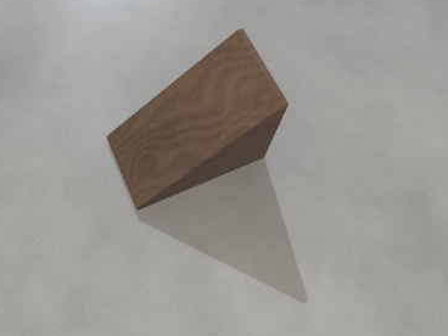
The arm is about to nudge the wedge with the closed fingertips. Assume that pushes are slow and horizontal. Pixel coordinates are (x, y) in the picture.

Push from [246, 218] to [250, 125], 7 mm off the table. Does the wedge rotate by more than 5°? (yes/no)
yes

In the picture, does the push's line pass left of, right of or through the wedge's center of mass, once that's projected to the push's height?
Right of it

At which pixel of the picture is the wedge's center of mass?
[206, 124]

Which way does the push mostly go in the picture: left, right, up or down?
up
